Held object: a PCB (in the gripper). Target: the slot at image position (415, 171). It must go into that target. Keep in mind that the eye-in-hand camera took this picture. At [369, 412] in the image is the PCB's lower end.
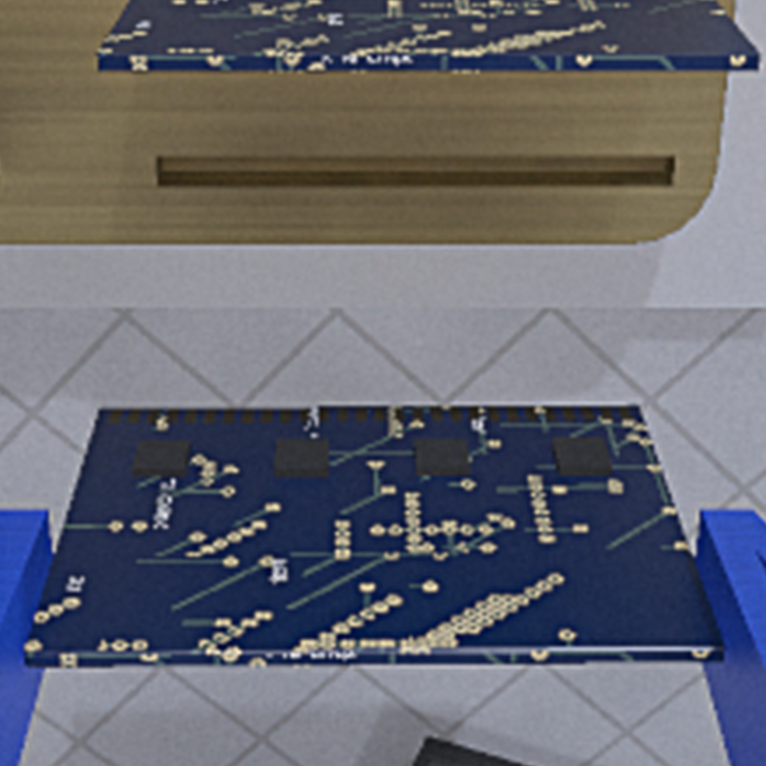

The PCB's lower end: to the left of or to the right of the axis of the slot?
left
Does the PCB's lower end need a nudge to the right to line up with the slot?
yes
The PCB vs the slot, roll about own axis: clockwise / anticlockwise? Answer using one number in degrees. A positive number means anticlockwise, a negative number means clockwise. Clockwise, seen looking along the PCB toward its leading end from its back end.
0
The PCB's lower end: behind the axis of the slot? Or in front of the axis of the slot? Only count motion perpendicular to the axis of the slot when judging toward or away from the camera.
behind
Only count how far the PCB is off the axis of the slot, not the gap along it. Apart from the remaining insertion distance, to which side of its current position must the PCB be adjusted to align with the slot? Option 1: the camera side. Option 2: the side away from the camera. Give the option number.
1
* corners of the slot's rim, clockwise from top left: [155, 154], [675, 154], [672, 187], [157, 187]
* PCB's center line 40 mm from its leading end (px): [374, 614]
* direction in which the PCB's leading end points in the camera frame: [-0.01, -0.51, 0.86]
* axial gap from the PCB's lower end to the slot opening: 27 mm
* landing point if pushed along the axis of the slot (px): [370, 317]
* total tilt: 1 deg
